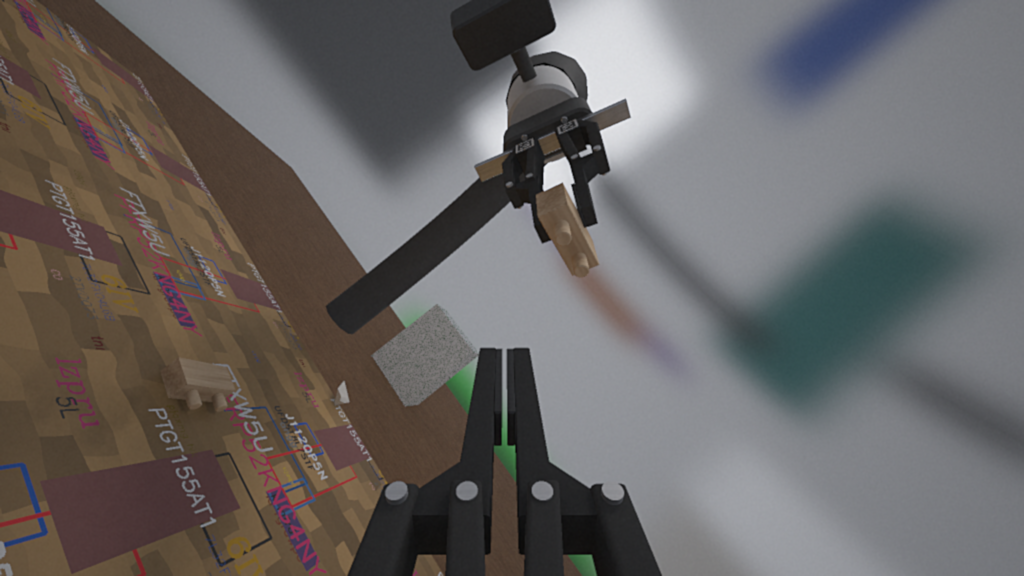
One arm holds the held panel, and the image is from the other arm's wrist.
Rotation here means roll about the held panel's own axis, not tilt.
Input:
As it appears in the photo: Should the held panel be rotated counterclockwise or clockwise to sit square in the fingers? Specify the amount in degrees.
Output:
clockwise, 5.1°
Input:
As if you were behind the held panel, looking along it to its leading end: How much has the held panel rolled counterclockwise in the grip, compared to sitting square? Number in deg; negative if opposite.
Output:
-5.1
